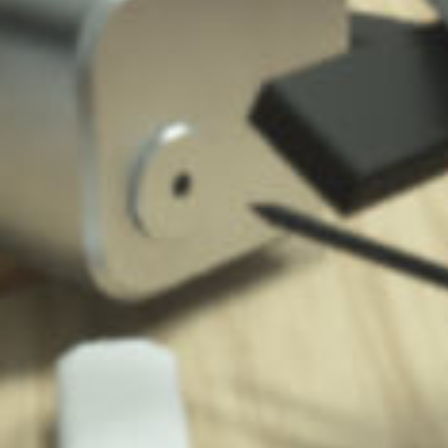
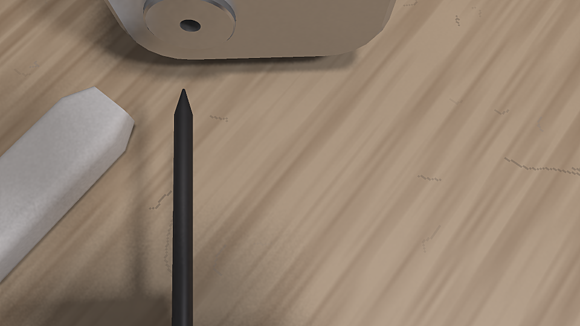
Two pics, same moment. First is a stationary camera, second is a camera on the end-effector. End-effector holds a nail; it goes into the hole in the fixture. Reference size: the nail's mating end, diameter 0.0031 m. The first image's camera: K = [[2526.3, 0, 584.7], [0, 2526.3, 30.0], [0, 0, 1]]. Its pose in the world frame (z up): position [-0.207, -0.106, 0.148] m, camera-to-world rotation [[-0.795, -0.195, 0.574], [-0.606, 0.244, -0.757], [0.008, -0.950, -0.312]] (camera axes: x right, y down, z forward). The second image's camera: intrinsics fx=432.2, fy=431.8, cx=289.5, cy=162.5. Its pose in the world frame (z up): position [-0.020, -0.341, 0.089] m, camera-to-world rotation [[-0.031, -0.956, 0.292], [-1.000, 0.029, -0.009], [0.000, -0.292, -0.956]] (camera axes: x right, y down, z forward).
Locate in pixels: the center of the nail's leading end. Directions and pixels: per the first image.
(247, 205)

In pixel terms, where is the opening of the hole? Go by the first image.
(181, 185)

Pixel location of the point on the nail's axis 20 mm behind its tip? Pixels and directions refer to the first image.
(363, 247)

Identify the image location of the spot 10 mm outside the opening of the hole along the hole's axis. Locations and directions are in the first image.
(235, 202)

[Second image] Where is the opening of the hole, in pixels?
(190, 25)

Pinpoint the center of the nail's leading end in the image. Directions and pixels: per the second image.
(183, 89)

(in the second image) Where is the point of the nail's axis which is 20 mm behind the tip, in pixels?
(183, 206)

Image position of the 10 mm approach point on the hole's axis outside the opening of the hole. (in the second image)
(188, 75)

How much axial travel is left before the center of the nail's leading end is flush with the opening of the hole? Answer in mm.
13 mm

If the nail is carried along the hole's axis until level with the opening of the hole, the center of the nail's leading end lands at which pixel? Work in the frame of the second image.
(186, 24)

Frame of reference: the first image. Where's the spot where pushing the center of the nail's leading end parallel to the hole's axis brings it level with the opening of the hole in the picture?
(178, 182)

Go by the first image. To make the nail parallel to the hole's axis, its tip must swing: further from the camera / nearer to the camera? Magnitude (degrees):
3° further

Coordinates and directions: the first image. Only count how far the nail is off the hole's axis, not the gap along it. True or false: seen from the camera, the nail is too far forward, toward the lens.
True

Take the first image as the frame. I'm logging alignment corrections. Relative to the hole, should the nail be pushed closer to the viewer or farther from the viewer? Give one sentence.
It should be pushed farther from the viewer.

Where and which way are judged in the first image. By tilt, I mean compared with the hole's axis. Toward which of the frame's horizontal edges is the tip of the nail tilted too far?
Toward the top edge
